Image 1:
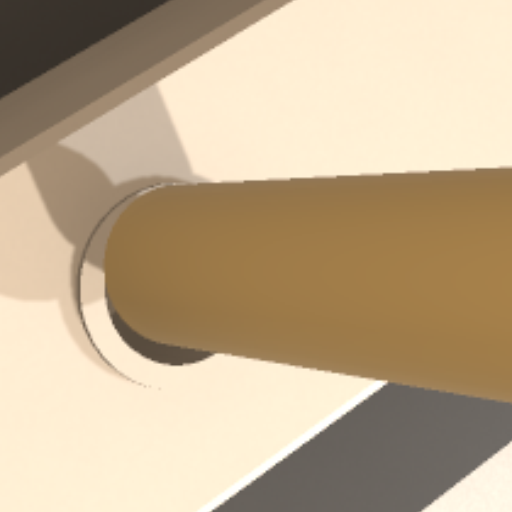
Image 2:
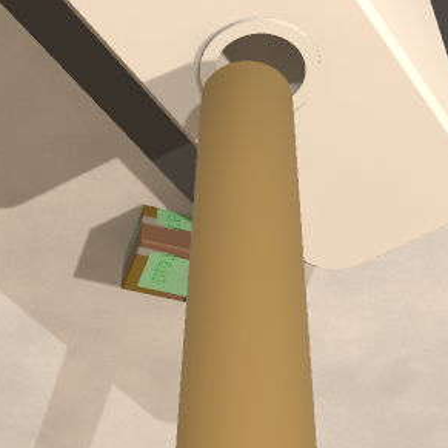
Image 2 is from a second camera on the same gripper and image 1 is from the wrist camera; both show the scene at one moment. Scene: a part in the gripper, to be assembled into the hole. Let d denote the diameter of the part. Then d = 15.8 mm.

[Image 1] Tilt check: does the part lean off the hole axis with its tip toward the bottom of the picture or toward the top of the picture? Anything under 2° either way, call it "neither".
neither

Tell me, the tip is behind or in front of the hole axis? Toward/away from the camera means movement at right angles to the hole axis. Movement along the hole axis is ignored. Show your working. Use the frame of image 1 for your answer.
Image 1: tip at (178, 264), hole at (179, 286)
Image 2: tip at (246, 99), hole at (260, 71)
Let g be the gap along the axis, d the offset away from image 1's camera, and s the offset downward in image 1
s ≈ -2.2 mm
In image 1 it looks -0.5 mm out along the axis: 0.36 g + 0.93 d + 0.02 s = -0.5
In image 2 it looks 4.8 mm out along the axis: 0.58 g - 0.8 d + 0.12 s = 4.8
Solving: g = 5.3 mm, d = -2.5 mm
Answer: in front

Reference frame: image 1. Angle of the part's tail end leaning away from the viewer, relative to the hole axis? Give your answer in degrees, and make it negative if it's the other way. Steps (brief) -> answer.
If it were straight, the part would be seen about 21° from end-on
It's seen about 24° from end-on
Its tail end leans 24 - 21 = 3° away from the viewer, so its tip points toward the viewer
Answer: 3
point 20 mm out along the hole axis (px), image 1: (257, 298)
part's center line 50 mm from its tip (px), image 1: (472, 281)
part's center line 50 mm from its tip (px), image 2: (246, 311)
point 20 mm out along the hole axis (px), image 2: (263, 144)
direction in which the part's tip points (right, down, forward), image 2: [-0.03, -0.54, 0.84]
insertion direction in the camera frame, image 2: [-0.05, -0.59, 0.80]
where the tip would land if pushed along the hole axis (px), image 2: (246, 81)
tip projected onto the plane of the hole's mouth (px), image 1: (160, 262)
